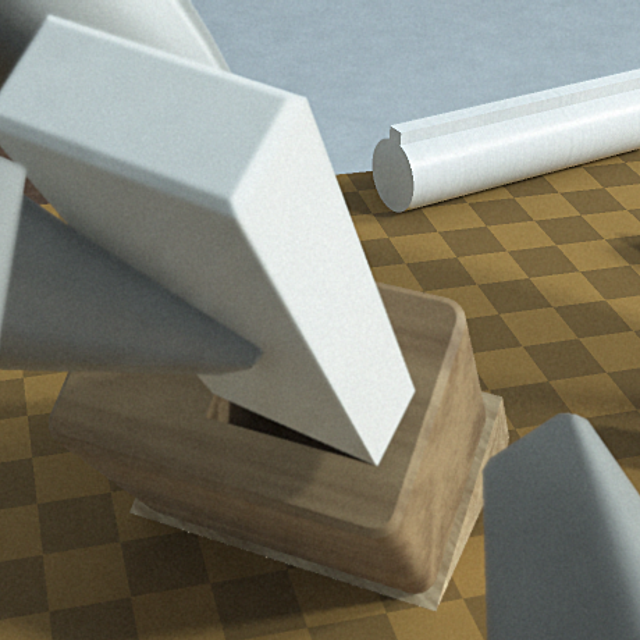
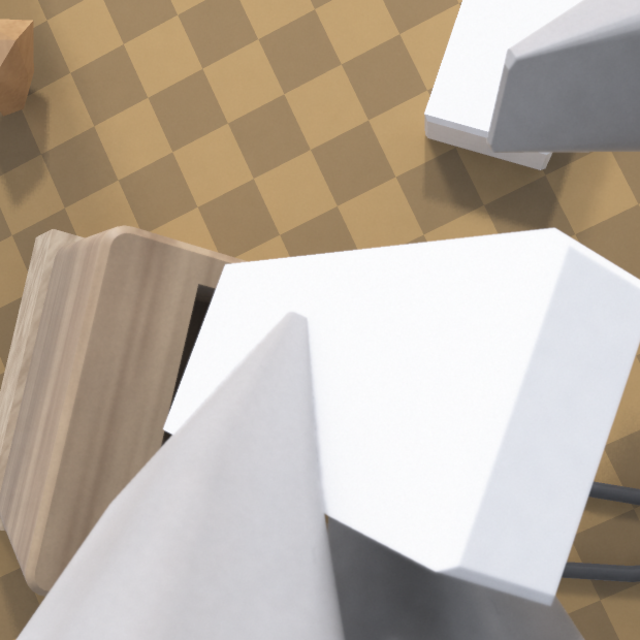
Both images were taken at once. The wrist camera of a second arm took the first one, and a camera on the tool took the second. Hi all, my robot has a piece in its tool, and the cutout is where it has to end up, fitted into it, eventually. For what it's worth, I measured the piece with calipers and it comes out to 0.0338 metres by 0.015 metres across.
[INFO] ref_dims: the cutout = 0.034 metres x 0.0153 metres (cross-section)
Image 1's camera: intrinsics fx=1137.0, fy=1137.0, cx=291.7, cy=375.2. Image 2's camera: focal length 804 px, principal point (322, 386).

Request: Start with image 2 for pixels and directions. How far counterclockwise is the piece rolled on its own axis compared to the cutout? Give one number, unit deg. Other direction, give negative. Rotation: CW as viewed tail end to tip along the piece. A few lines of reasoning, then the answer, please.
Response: Across its tip, its midline runs from (198, 434) to (254, 285)
Matched to the cutout, that would run from (208, 437) to (244, 282)
So it's rolled about 8° clockwise
Answer: -8
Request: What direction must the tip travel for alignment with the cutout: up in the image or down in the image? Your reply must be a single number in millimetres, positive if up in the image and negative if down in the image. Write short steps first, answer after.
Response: Tip at (226, 359), cutout at (214, 374)
Gap along the axis ≈ 6.1 mm
Pushed straight in, it lands at (216, 357)
Its miss has a component of 16.9 px up in the image
Scale that way ≈ 4.9 px/mm
Offset = 16.9 / 4.9 = 3.4 mm
Answer: -3.4
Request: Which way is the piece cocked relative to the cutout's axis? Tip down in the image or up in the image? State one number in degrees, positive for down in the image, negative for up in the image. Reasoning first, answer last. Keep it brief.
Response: Tip at (226, 359)
50 mm back along its center line: (348, 383)
If it were straight, that would be at (348, 383)
The difference has a component of 0.0 px down in the image
At about 7.05 px/mm, that's 0.0 / 7.05 = 0.0 mm
Its tail end leans asin(0.0 / 50) = 0° that way
Answer: 0
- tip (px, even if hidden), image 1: (313, 394)
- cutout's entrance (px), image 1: (301, 403)
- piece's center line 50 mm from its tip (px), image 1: (239, 275)
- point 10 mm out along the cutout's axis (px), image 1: (289, 384)
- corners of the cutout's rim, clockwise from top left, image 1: (233, 344), (401, 388), (375, 465), (205, 417)
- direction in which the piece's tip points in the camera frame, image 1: [0.22, 0.35, 0.91]
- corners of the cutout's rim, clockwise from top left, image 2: (198, 283), (266, 302), (230, 461), (160, 449)
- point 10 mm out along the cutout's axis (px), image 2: (231, 378)
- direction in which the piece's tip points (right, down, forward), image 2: [-0.45, -0.10, 0.89]
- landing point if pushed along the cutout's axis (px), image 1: (319, 405)
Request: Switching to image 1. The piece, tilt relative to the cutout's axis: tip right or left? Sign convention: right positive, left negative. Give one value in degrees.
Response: 0
